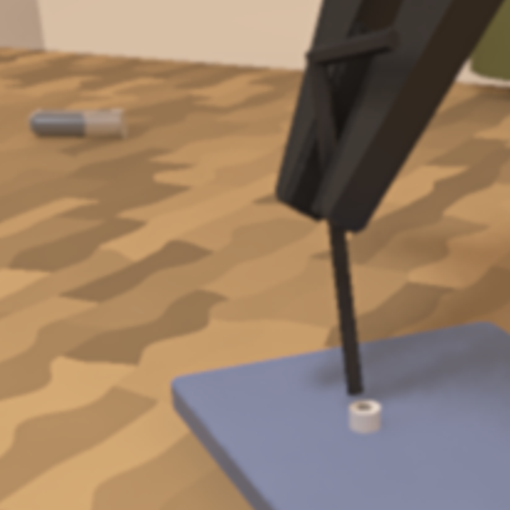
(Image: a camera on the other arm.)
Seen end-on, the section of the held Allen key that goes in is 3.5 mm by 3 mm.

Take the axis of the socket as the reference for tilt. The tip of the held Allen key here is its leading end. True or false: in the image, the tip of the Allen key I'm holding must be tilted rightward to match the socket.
False
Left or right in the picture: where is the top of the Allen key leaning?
Left
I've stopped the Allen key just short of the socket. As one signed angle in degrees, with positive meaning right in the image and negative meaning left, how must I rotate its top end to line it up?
6.2°
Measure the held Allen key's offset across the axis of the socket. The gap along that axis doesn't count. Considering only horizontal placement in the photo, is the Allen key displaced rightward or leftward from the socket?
It's displaced leftward.
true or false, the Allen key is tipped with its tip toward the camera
true
